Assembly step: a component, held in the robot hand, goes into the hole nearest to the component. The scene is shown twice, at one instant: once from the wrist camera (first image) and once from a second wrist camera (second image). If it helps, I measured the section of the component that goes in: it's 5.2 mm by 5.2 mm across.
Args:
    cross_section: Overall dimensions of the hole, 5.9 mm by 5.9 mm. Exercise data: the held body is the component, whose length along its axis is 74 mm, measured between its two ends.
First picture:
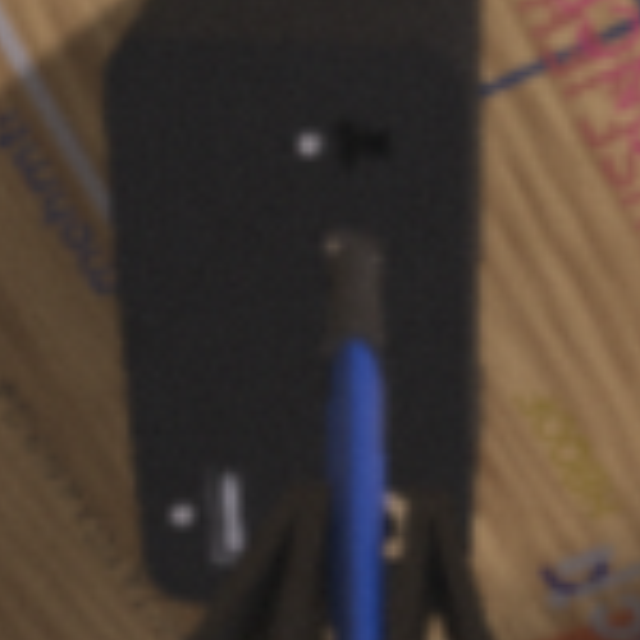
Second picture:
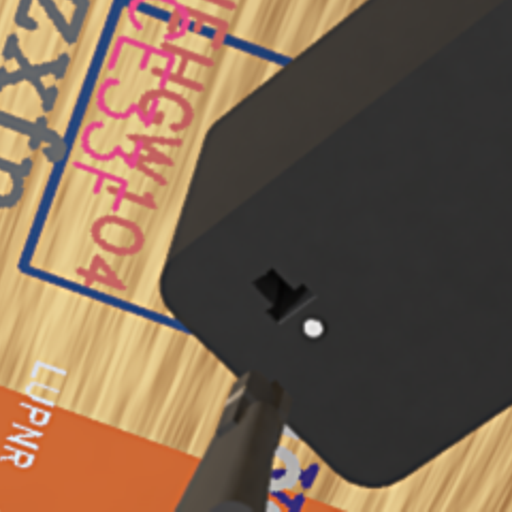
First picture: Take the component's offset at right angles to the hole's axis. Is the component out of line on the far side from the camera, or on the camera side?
On the far side from the camera, 1 mm.

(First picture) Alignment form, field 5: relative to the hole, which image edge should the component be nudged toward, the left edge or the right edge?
Left edge

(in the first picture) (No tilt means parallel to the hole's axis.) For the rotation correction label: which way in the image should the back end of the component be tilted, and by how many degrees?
Left, 6°
